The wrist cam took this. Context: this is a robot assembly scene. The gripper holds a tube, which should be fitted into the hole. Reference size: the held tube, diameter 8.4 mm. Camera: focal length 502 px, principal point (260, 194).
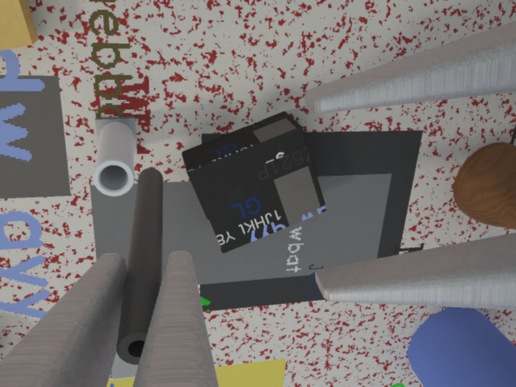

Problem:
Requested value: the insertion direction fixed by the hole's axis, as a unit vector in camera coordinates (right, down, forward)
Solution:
[-0.23, -0.41, 0.88]
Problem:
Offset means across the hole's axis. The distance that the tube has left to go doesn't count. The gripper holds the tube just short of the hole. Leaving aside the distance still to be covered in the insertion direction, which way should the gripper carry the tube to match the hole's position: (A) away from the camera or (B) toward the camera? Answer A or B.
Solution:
A
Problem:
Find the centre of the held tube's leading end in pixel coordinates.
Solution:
(150, 179)
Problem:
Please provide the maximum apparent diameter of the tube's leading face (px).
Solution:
25
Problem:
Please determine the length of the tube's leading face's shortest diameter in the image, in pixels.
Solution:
23
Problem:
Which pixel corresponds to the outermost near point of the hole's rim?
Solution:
(113, 165)
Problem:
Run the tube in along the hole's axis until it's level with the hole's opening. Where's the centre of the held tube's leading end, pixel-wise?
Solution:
(149, 167)
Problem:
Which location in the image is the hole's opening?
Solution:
(113, 178)
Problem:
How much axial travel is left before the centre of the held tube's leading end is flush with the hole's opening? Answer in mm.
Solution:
11.6 mm
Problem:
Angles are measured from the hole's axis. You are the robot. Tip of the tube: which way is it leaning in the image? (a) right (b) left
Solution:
a
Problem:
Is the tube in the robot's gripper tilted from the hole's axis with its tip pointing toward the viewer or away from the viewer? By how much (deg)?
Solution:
0 deg
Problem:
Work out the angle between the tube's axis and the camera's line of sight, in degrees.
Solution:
23
